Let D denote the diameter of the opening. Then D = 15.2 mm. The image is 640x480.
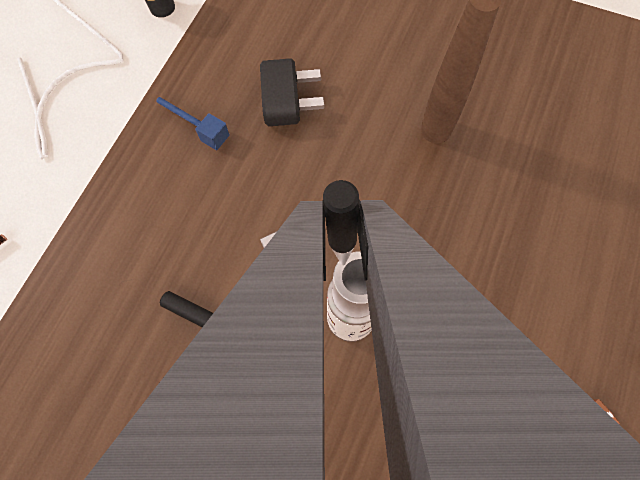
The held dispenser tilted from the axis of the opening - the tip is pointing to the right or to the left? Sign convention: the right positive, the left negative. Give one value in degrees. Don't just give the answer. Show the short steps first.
Tip at [343, 263]
50 mm back along its center line: [341, 216]
If it were straight, that would be at [348, 213]
The difference has a component of 6.2 px to the left
At about 3.34 px/mm, that's 6.2 / 3.34 = 1.9 mm
Its rear end leans asin(1.9 / 50) = 2° that way, so its tip points to the right
So: 2
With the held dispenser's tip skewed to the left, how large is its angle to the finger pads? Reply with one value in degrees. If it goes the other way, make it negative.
-2
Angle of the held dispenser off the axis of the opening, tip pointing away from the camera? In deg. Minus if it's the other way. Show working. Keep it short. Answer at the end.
If it were straight, the held dispenser would be seen about 17° from end-on
It's seen about 16° from end-on
Its rear end leans 17 - 16 = 1° nearer to the camera, so its tip points further from the camera
So: 1
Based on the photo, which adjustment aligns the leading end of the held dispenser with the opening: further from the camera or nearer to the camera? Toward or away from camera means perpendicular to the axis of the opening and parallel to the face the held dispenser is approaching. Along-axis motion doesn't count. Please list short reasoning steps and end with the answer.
Tip at [343, 263], opening at [360, 276]
Gap along the axis ≈ 7.6 mm
Pushed straight in, it lands at [342, 268]
Its miss has a component of 5.2 px further from the camera
Scale that way ≈ 2.35 px/mm
Offset = 5.2 / 2.35 = 2.2 mm
So: Nearer
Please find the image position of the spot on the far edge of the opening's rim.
[363, 259]
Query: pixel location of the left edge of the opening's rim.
[342, 273]
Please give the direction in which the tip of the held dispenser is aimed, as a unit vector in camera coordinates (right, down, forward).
[0.06, 0.32, 0.94]
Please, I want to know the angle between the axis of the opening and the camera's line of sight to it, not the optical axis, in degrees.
16°
